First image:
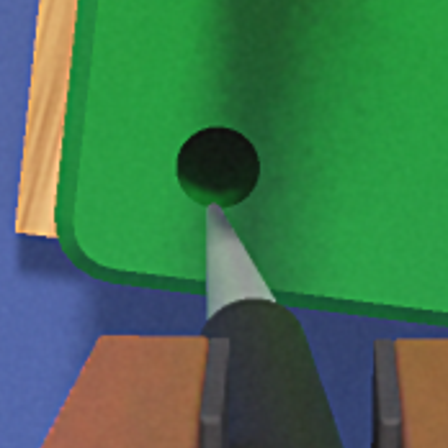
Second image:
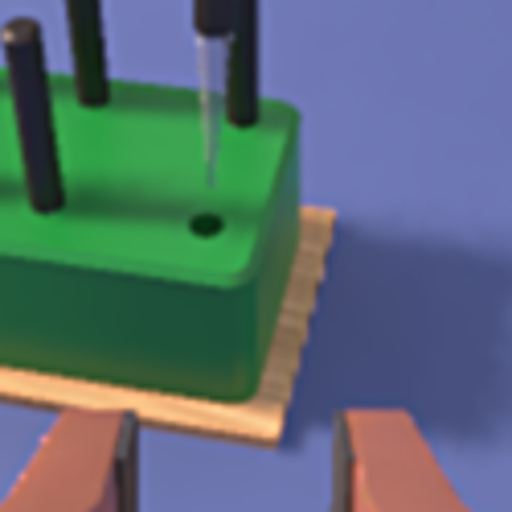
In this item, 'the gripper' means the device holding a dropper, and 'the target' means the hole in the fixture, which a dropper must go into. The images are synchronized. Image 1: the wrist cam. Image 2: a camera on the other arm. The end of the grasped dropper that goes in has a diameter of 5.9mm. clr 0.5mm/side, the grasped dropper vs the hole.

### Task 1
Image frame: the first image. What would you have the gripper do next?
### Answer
Swing the dropper's rear end 6.3 degrees to the left and 2.2 degrees toward the top of the picture, pivoting on its tip. Move the dropper 1 mm toward the top of the picture. Then slide it straight in.

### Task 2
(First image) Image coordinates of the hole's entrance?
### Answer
[217, 167]

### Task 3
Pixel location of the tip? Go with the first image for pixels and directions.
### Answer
[213, 210]

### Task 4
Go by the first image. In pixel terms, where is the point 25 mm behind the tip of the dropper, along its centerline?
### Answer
[240, 307]

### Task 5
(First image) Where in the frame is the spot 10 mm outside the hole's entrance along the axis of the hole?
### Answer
[213, 195]

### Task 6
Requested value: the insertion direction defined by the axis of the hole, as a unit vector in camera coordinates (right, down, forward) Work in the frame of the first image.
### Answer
[0.03, -0.29, 0.96]

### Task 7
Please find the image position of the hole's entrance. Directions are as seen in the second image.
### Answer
[206, 225]

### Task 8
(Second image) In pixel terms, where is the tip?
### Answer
[210, 186]

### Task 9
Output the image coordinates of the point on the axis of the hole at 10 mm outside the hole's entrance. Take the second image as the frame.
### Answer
[204, 186]

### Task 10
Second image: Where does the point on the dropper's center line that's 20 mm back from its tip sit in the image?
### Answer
[212, 96]

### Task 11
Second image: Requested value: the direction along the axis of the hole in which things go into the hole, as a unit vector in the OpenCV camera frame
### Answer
[0.04, 0.62, 0.79]

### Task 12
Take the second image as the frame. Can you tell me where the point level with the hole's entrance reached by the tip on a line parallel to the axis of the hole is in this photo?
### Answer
[212, 225]

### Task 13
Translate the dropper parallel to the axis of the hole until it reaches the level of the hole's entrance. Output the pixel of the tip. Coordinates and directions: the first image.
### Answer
[218, 181]
